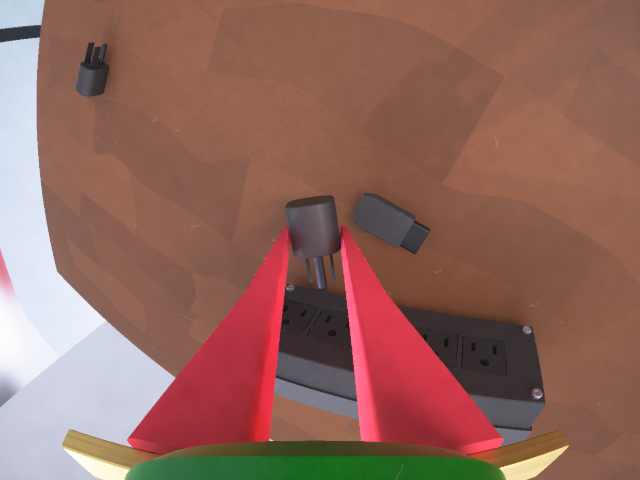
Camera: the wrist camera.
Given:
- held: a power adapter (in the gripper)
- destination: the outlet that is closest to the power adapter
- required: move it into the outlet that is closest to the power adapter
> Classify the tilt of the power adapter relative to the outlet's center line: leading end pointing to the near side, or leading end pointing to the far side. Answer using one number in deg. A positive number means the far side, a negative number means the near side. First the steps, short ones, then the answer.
If it were straight, the power adapter would be seen about 56° from end-on
It's seen about 67° from end-on
Its tail end leans 67 - 56 = 11° to the far side, so its leading end points to the near side
Answer: -11

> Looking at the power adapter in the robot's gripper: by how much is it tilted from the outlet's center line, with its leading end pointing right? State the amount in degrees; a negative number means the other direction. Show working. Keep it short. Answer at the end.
Leading end at [322, 283]
30 mm back along its center line: [314, 228]
If it were straight, that would be at [321, 231]
The difference has a component of 7.9 px left
At about 2.02 px/mm, that's 7.9 / 2.02 = 3.9 mm
Its tail end leans asin(3.9 / 30) = 7° that way, so its leading end points right
Answer: 7

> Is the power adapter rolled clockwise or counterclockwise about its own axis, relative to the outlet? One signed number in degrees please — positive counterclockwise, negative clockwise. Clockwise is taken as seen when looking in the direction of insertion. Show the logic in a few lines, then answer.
Across its leading end, its midline runs from [309, 285] to [336, 281]
Matched to the outlet, that would run from [310, 282] to [335, 283]
So it's rolled about 22° counterclockwise
Answer: 22

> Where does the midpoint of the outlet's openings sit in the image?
[335, 326]

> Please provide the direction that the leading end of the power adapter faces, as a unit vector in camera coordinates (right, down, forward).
[0.15, 0.95, 0.25]

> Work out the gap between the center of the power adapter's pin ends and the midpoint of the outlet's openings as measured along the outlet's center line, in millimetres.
30.7

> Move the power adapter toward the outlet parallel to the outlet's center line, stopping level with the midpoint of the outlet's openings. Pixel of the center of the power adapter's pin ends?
[323, 326]

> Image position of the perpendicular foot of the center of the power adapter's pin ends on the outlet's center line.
[336, 282]
